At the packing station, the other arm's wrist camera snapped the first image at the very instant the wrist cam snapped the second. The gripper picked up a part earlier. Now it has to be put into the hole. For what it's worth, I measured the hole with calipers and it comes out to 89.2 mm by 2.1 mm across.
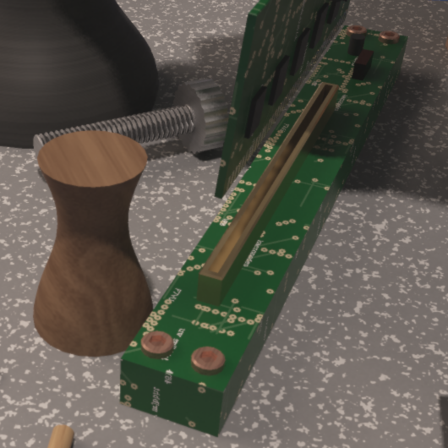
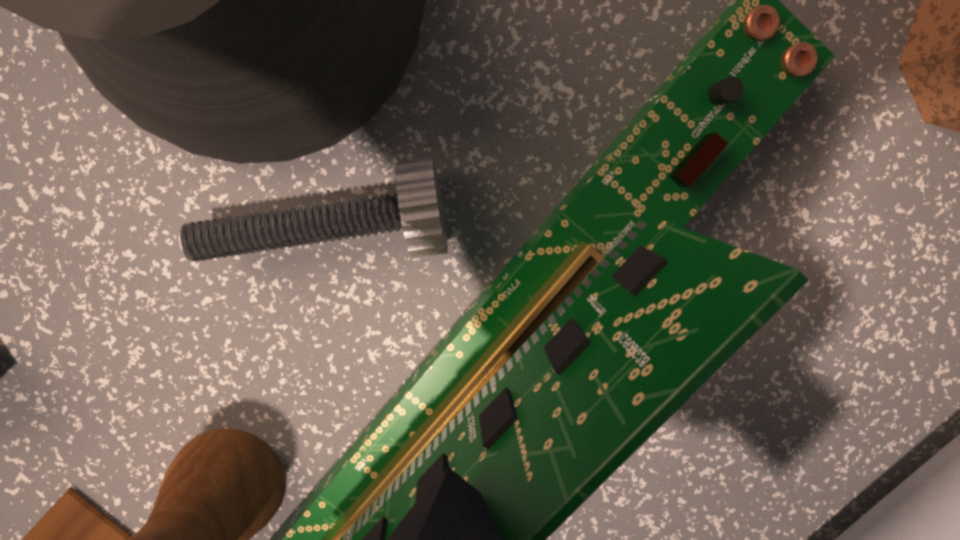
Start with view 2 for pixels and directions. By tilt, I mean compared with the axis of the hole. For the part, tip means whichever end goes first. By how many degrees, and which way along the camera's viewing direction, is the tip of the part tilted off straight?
5° toward the camera

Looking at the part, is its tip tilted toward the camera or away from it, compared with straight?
toward

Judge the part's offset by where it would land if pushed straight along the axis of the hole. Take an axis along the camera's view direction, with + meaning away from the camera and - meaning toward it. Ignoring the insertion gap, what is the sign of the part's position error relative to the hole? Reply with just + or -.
-

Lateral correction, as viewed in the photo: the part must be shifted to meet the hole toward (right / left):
Left

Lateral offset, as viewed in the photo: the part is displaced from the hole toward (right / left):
Right

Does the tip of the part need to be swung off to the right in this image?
Yes.

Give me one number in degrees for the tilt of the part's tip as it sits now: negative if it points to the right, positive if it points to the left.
+2°

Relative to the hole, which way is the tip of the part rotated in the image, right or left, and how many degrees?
Left, 2 degrees
